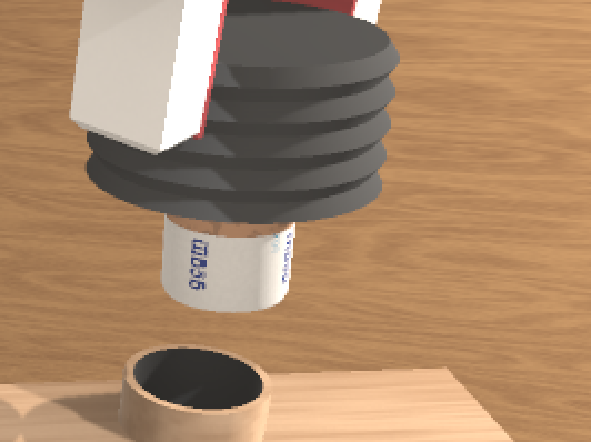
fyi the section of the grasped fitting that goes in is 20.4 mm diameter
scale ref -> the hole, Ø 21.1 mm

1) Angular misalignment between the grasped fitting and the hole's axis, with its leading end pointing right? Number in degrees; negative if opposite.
4

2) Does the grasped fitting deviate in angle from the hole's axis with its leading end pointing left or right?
Right

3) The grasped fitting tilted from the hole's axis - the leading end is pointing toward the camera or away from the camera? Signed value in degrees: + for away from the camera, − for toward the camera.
-2

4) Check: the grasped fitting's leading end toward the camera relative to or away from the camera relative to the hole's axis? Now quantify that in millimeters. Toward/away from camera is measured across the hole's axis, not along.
Away, 8 mm

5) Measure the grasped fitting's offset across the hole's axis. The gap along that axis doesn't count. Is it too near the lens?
No

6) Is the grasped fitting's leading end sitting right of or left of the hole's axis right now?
Right

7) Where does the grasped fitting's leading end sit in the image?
[224, 288]

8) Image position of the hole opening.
[198, 377]

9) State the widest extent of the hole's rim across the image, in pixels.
131 px

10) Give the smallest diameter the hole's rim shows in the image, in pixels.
59 px

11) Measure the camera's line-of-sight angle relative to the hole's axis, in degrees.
64 degrees

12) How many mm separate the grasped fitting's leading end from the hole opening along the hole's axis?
12 mm

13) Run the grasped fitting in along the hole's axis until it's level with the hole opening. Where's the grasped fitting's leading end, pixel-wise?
[214, 356]
